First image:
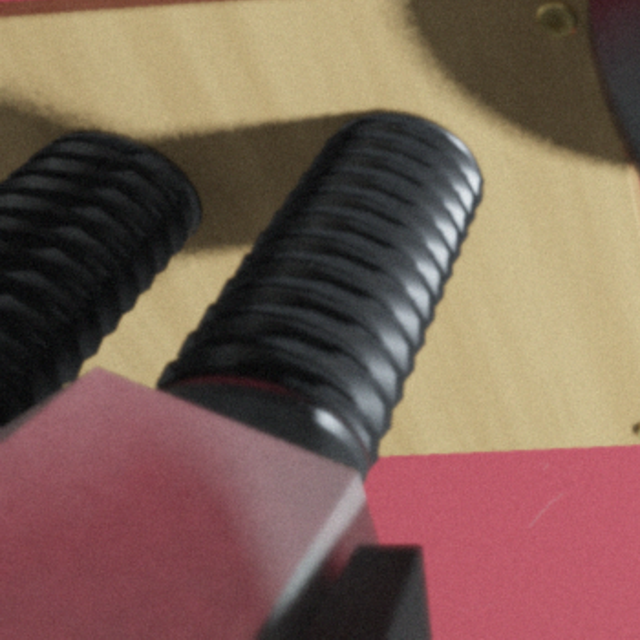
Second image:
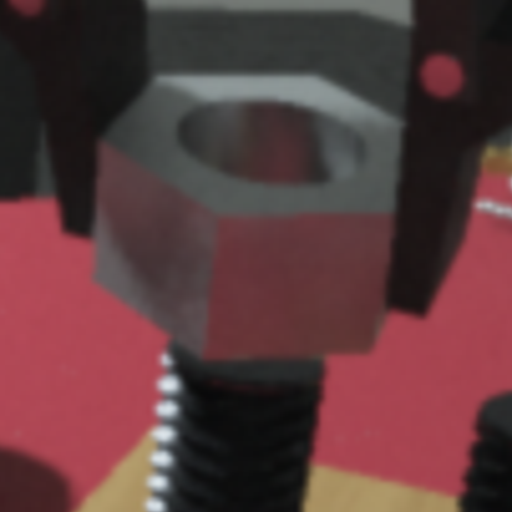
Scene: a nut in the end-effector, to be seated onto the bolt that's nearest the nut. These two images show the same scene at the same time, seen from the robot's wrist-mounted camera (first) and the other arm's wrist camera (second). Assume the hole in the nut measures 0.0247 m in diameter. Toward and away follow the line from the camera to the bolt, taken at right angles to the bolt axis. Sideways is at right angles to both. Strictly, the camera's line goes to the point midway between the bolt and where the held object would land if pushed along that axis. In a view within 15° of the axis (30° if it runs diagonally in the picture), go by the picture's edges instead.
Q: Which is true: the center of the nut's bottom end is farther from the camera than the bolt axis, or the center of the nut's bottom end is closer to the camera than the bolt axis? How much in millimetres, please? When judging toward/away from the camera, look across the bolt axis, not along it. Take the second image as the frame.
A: Closer, 1.1 mm

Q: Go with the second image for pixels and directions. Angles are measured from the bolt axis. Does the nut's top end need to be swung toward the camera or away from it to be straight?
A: The top end needs to be swung away from the camera.

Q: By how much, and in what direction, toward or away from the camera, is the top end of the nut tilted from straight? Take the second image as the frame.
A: 13° toward the camera
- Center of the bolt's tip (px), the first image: (249, 459)
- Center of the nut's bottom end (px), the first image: (185, 563)
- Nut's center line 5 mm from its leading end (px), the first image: (142, 618)
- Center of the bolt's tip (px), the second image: (247, 352)
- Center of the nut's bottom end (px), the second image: (253, 279)
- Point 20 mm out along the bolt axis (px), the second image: (266, 211)
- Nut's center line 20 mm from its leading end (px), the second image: (271, 142)
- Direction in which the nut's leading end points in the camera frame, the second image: [-0.11, 0.75, 0.65]
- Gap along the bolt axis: 10.8 mm
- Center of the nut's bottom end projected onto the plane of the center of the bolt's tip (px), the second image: (243, 354)
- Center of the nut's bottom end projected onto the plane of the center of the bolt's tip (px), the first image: (247, 452)

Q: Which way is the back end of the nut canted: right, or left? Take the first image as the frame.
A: It's canted left.

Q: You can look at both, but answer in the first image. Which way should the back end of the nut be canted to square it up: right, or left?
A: It should be canted right.
